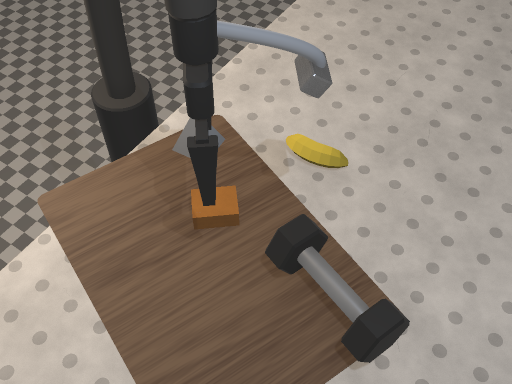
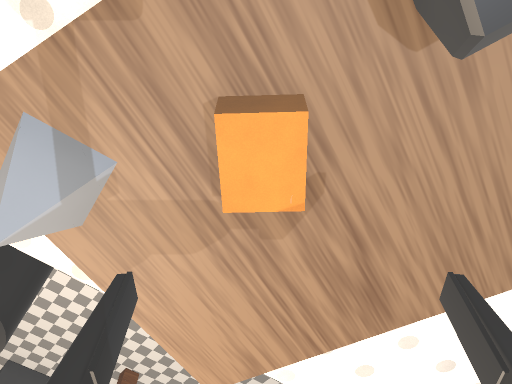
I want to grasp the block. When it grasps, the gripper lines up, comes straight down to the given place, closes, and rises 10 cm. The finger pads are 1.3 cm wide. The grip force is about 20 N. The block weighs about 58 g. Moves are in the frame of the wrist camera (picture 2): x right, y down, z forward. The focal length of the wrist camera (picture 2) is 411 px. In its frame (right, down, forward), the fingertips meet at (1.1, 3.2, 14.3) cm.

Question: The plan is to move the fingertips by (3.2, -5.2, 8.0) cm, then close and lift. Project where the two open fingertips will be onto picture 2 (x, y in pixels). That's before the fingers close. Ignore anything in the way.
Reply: (237, 155) and (434, 155)

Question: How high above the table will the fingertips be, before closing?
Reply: 1.0 cm

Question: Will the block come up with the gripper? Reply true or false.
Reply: false

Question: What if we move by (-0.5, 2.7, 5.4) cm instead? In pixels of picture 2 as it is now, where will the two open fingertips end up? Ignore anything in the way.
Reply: (157, 315) and (380, 316)

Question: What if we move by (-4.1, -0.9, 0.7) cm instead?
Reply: (29, 257) and (320, 257)

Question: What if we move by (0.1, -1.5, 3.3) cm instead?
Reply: (161, 233) and (411, 233)

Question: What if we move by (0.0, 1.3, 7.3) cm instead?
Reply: (176, 277) and (379, 277)

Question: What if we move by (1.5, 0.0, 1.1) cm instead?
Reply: (182, 278) and (468, 278)

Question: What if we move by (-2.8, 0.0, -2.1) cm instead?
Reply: (21, 300) and (380, 301)
